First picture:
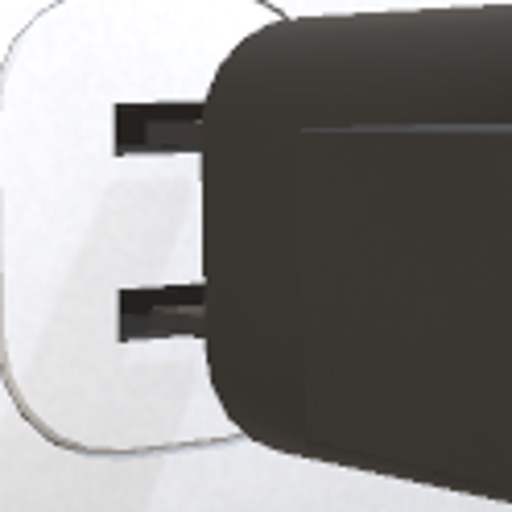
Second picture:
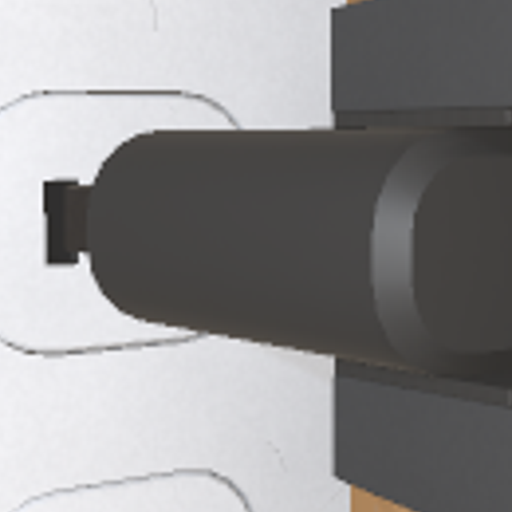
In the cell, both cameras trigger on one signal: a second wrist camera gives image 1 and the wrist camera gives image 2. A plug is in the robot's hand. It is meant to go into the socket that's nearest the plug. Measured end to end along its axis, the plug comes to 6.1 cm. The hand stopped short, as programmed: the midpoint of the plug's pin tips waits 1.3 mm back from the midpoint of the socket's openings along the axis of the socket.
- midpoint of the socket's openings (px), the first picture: (171, 219)
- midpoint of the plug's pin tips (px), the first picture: (187, 223)
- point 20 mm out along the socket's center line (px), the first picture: (323, 229)
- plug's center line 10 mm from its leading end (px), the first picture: (259, 229)
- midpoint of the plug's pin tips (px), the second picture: (129, 215)
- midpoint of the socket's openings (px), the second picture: (120, 220)
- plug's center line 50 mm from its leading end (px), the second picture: (444, 241)
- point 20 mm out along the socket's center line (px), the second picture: (224, 228)
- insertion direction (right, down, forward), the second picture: [-0.64, 0.01, 0.77]
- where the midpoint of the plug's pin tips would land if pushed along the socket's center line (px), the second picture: (123, 214)
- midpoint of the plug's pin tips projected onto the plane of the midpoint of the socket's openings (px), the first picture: (178, 223)
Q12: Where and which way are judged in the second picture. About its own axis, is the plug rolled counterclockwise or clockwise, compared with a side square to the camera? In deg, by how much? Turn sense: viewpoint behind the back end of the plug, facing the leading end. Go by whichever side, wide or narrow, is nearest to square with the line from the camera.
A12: counterclockwise, 6.5°
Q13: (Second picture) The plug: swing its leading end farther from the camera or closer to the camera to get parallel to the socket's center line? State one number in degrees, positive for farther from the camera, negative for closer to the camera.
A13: 0.2
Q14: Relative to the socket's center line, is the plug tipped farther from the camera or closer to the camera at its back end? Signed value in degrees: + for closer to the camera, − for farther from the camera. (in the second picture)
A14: -0.2
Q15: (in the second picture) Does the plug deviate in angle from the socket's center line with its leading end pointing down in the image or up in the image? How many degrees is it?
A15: up, 0.3°
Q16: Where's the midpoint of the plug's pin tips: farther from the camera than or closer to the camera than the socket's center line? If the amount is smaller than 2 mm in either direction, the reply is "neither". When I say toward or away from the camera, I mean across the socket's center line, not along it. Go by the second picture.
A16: neither
